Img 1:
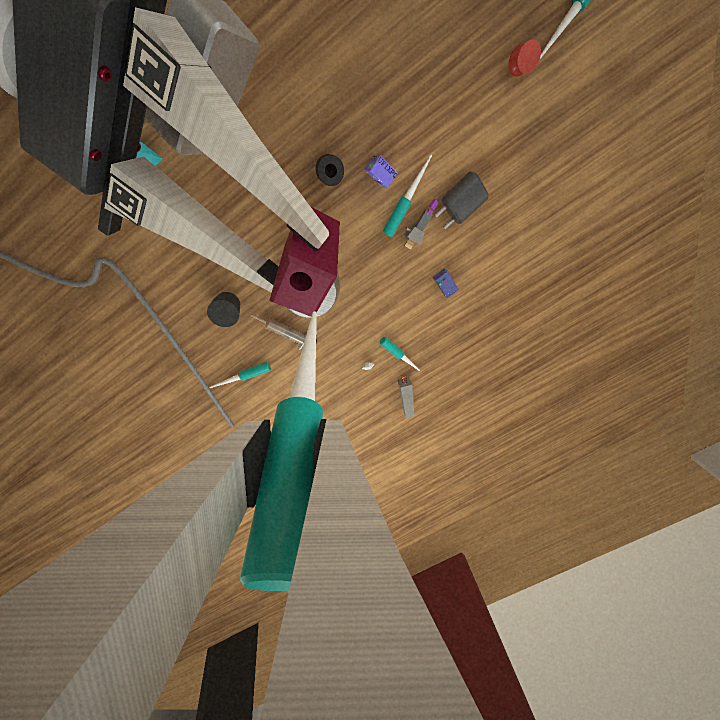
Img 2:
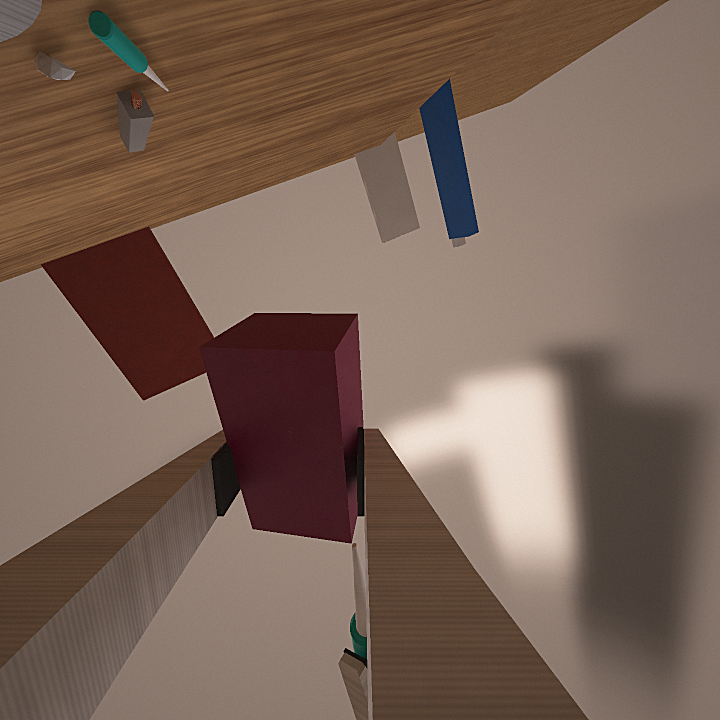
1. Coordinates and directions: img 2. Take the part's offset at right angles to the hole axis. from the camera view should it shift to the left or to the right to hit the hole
to the left

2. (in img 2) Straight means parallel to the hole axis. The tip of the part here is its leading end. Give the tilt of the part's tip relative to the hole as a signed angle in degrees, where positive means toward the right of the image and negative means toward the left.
-2°

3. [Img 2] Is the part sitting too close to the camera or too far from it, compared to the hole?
Too far

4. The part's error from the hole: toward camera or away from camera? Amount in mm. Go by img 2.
Away from camera, 4.7 mm.

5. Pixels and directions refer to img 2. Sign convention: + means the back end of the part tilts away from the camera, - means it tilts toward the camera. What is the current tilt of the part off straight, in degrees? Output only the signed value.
-3

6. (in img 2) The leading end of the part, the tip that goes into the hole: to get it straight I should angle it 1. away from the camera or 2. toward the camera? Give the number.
2
